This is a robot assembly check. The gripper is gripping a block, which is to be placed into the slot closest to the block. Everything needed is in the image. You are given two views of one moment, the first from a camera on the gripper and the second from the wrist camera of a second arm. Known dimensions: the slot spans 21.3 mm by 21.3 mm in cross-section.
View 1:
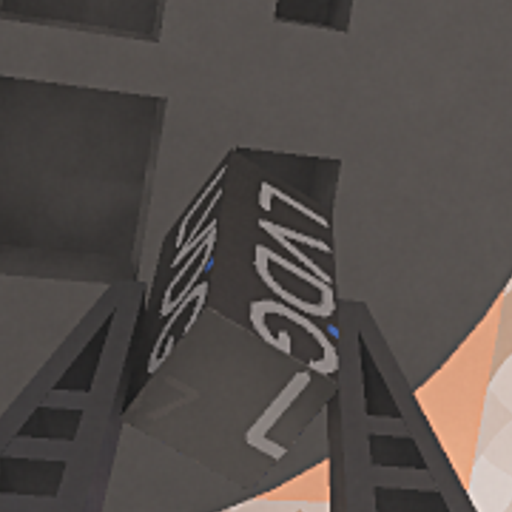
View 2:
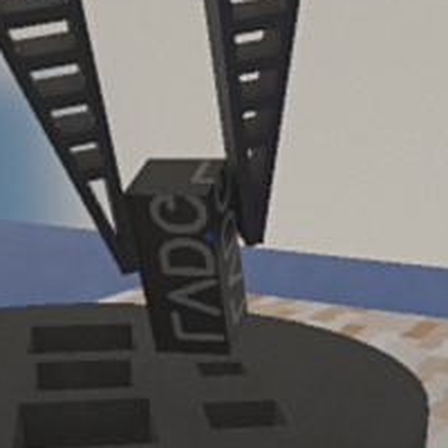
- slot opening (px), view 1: [280, 207]
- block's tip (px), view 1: [247, 224]
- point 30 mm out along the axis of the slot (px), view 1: [316, 254]
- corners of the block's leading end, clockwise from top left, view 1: [231, 148], [331, 211], [263, 296], [164, 237]
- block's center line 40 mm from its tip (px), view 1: [231, 384]
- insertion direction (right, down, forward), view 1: [-0.23, -0.08, 0.97]
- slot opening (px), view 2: [244, 413]
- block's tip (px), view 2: [203, 332]
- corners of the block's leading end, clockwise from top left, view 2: [177, 311], [248, 313], [231, 355], [156, 352]
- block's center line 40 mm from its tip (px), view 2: [178, 189]
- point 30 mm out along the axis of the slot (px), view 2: [244, 307]
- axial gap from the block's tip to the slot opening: 23.0 mm
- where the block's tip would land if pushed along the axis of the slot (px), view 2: [204, 413]
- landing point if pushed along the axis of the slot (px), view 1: [227, 190]
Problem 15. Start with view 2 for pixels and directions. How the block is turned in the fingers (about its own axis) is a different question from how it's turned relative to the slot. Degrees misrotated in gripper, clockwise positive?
+29°
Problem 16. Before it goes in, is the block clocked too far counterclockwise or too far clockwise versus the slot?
clockwise
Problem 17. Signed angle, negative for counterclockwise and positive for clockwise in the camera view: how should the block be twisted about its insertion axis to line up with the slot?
-24°
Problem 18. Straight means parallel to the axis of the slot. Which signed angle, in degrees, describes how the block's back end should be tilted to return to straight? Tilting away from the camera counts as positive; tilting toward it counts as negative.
+18°
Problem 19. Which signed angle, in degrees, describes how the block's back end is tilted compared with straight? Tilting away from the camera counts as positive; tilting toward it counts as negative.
-18°
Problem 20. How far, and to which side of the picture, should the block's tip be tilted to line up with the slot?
7° to the left
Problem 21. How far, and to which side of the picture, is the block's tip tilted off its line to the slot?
7° to the right
